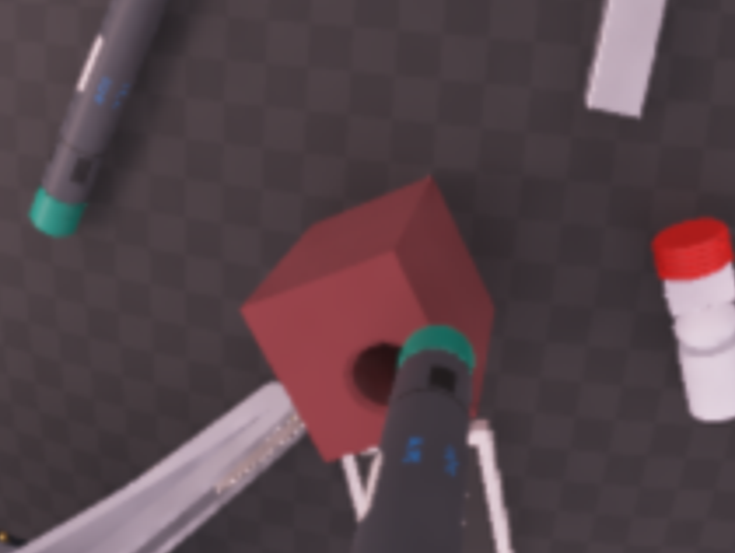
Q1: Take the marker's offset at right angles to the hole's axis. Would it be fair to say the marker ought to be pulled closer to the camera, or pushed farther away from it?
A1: pushed

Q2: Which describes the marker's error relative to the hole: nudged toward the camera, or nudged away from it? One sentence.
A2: It's nudged toward the camera.

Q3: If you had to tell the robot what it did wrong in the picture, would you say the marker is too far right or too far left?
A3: I'd say it's too far right.

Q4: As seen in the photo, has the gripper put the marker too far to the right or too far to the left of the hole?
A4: It has put it too far to the right.

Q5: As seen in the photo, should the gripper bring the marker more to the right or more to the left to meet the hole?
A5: It should bring it more to the left.

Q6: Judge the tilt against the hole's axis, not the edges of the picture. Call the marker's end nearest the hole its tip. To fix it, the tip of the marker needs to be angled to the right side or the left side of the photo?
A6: It needs to be angled to the right side.

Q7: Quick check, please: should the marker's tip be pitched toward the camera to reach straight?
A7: Yes

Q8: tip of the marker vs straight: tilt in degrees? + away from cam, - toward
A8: +4°
